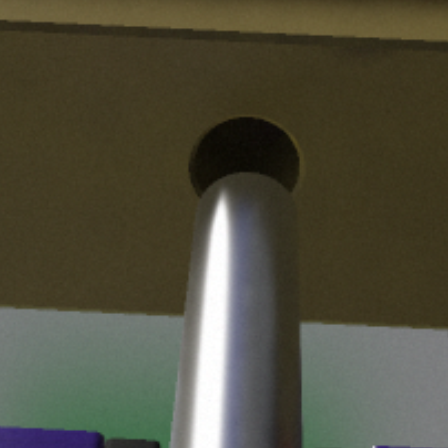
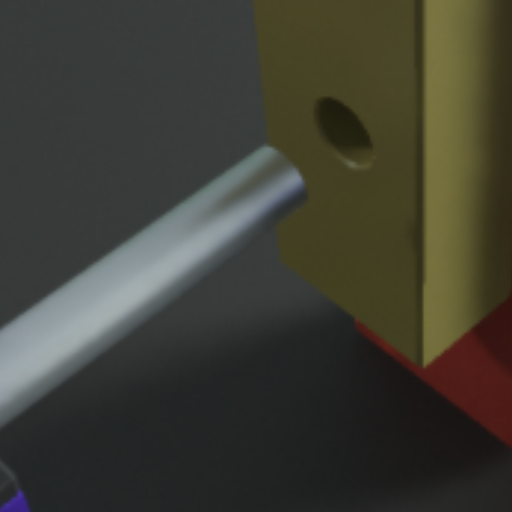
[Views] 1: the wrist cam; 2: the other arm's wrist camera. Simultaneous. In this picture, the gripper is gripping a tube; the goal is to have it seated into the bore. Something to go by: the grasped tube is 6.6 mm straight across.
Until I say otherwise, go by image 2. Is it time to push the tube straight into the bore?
Yes. It's lined up and straight, so slide it straight in.
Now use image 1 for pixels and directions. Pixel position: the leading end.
(246, 220)
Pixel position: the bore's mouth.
(246, 168)
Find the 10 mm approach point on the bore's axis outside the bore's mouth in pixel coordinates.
(243, 233)
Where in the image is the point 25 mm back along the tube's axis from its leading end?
(236, 437)
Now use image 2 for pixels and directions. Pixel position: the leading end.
(281, 177)
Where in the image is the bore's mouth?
(343, 133)
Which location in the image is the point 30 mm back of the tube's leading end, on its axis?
(15, 367)
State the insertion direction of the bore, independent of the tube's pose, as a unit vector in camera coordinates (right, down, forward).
[0.74, -0.53, 0.41]
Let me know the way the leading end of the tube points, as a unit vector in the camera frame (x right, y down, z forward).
[0.74, -0.53, 0.41]
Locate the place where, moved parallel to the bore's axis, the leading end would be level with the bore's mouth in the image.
(342, 134)
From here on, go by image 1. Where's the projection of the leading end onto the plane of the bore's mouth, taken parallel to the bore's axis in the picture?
(249, 170)
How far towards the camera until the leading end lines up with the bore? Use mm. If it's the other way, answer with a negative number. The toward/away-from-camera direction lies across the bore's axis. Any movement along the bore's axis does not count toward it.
0
